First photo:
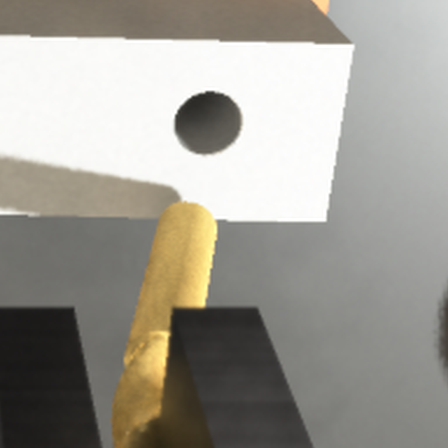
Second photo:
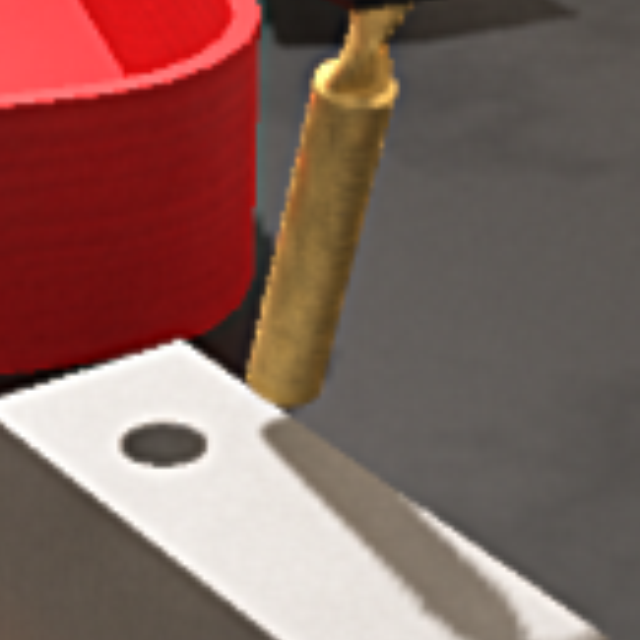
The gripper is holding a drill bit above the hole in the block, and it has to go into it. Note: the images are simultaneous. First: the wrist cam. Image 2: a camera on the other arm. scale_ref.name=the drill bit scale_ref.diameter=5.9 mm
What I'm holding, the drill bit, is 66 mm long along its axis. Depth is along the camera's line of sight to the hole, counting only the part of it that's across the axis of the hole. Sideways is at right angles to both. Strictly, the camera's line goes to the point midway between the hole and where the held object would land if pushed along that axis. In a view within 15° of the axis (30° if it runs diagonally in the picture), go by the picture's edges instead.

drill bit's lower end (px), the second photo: (283, 386)

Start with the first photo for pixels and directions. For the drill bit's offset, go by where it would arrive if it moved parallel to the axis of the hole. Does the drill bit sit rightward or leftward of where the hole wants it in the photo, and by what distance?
Leftward, 6 mm

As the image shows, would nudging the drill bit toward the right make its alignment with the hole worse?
No
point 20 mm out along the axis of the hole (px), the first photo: (253, 205)
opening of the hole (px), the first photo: (207, 123)
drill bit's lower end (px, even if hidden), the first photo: (187, 225)
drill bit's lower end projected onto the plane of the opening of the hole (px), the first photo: (183, 215)
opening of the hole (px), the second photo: (163, 443)
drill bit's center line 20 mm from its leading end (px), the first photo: (169, 314)
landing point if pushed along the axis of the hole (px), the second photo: (282, 415)
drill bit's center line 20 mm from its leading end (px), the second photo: (331, 184)

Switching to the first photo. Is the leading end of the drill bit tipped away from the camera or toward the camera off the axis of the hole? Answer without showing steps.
away

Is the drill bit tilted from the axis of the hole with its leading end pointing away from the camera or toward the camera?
away
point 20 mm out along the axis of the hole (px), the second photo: (166, 208)

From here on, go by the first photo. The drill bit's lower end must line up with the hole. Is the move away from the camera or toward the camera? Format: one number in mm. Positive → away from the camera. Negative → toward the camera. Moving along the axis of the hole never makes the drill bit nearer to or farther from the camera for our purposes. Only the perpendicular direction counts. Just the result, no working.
-8

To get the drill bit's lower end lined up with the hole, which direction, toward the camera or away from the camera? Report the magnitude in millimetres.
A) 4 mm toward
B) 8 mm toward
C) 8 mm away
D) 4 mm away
B

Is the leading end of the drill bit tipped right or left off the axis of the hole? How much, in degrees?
right, 13 deg

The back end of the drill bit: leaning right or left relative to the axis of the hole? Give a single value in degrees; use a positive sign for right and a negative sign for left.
-13
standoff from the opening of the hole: 3 mm
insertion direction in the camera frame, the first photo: [0.00, -0.41, 0.91]

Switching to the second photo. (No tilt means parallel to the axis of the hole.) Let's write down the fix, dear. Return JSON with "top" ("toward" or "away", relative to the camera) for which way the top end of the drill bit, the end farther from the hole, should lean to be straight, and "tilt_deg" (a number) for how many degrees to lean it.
{"top": "away", "tilt_deg": 13}

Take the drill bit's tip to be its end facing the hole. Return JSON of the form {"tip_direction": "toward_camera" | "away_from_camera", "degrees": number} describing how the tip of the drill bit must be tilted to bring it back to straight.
{"tip_direction": "toward_camera", "degrees": 13}
